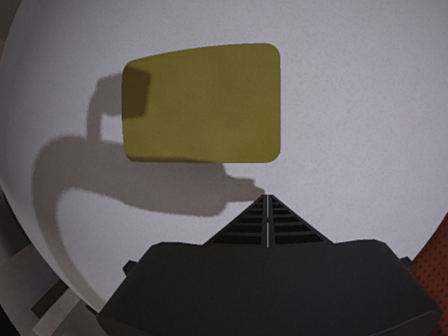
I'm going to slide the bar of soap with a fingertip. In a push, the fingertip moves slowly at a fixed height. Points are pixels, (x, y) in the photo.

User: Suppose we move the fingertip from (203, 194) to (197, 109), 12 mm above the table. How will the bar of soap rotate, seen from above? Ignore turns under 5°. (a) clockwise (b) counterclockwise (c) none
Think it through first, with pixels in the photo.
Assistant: In the photo, it goes mostly up.
The center of mass is at (197, 105).
The push's line passes through the center of mass.
Pushing up, through the center of mass, slides it with almost no turn.
Answer: c
